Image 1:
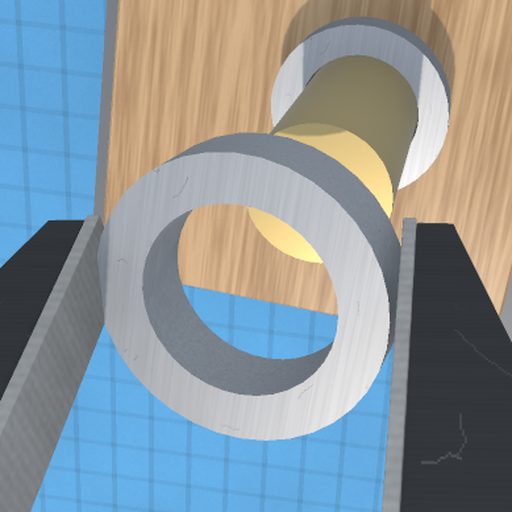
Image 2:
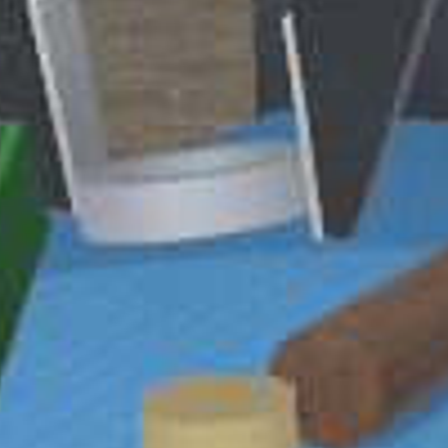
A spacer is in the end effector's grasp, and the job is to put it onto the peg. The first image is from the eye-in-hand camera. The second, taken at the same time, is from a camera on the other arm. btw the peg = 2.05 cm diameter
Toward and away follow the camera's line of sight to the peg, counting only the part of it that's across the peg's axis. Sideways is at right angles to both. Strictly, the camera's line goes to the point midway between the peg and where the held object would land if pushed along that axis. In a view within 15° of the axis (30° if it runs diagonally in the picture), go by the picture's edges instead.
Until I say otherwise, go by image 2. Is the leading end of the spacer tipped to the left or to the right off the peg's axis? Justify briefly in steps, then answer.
Leading end at [206, 218]
10 mm back along its center line: [195, 143]
If it were straight, that would be at [203, 144]
The difference has a component of 8.0 px to the left
At about 7.89 px/mm, that's 8.0 / 7.89 = 1.0 mm
Its back end leans asin(1.0 / 10) = 6° that way, so its leading end points to the right
Final answer: right
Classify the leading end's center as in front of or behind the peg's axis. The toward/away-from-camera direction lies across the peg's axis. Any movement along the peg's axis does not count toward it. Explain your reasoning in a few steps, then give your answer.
Image 2: leading end at [206, 218], peg at [217, 396]
Image 1: leading end at [266, 272], peg at [318, 195]
Let g be the gap along the axis, d the offset away from image 2's camera, and s the offset to the right in image 2
s ≈ -0.5 mm
In image 2 it looks 23.3 mm out along the axis: 0.94 g + 0.33 d = 23.3
In image 1 it looks -1.2 mm across the axis (right is positive): -0.77 d + 0.64 s = -1.2
Solving: g = 24.4 mm, d = 1.1 mm
Final answer: behind
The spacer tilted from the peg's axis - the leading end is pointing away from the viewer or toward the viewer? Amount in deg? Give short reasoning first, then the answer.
If it were straight, the spacer would be seen about 75° from end-on
It's seen about 81° from end-on
Its back end leans 81 - 75 = 6° away from the viewer, so its leading end points toward the viewer
Final answer: toward, 6 degrees
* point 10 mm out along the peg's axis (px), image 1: [302, 225]
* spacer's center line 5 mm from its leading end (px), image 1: [248, 291]
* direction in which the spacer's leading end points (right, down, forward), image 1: [0.20, -0.26, 0.94]
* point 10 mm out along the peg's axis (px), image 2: [214, 325]
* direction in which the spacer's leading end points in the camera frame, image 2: [0.11, 0.98, 0.16]
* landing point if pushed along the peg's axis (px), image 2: [214, 393]
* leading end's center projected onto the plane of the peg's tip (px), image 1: [311, 188]
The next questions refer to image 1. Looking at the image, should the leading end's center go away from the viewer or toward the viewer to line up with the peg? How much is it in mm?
away, 0.4 mm
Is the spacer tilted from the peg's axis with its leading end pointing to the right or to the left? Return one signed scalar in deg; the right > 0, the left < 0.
+8
